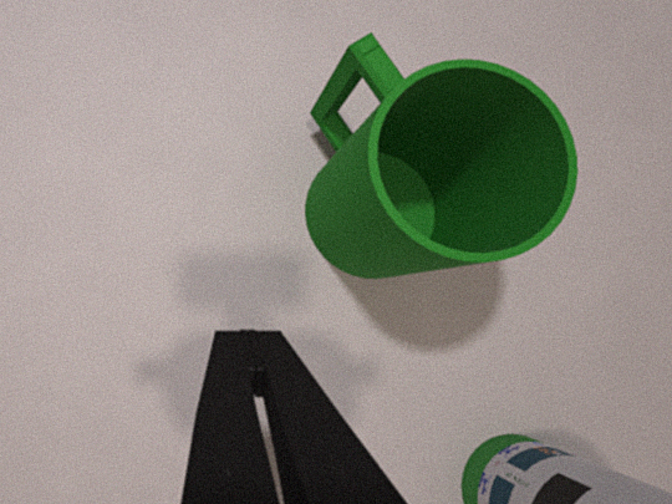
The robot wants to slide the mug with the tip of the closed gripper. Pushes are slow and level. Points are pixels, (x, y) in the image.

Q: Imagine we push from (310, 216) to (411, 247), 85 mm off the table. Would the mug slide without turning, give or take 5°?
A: No.
